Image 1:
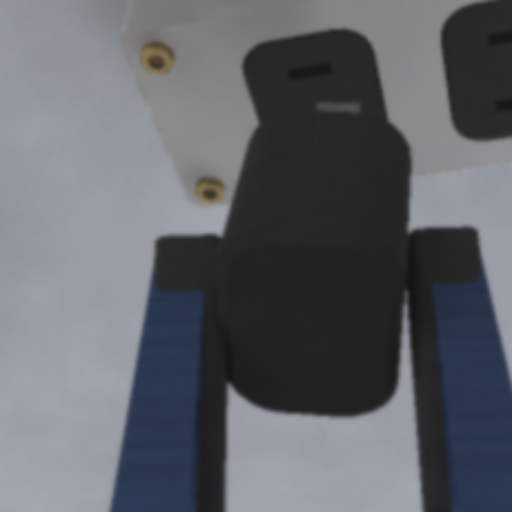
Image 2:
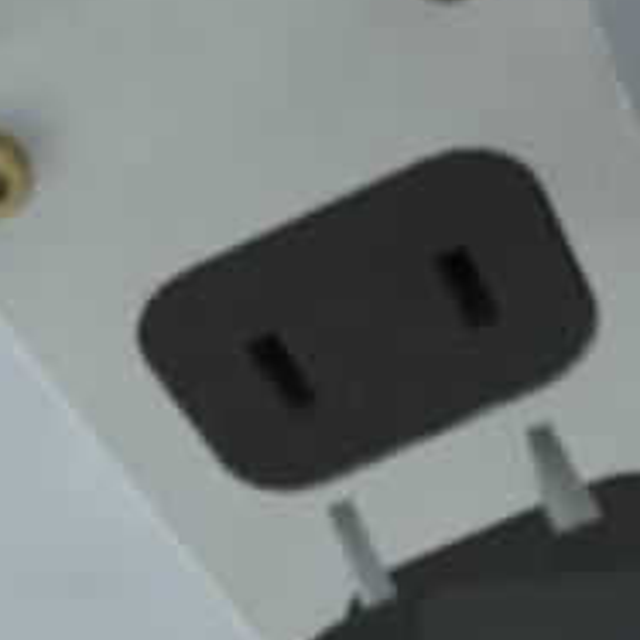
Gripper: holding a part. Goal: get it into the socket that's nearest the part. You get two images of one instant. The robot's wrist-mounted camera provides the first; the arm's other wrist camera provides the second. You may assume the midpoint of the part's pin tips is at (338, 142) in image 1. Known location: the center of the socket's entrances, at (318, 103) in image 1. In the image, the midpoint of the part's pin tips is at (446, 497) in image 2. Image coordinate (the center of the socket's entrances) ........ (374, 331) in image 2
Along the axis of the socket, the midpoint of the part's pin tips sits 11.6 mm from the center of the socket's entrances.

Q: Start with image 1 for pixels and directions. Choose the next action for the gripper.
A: Tilt the part's back end 4.3° right and 7.3° farther from the camera, pivoting on its leading end. Twist it 11.5° counterclockwise, as seen from its back end. Move the part 0.33 cm left and 0.16 cm farther from the camera. Then guide it straight in.
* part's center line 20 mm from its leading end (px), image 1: (326, 220)
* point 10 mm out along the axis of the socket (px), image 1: (316, 143)
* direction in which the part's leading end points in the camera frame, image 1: [0.12, -0.67, 0.73]
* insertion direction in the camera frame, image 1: [0.04, -0.76, 0.65]
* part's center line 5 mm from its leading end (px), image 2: (473, 550)
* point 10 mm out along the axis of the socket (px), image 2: (407, 446)
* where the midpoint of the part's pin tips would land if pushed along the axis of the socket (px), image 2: (407, 363)
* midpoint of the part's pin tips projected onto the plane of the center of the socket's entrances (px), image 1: (339, 96)
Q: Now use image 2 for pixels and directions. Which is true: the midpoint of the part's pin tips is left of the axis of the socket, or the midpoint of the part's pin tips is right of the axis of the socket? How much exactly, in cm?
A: 0.14 cm right
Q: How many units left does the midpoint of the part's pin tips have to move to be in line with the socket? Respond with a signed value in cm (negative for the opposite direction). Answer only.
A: 0.14
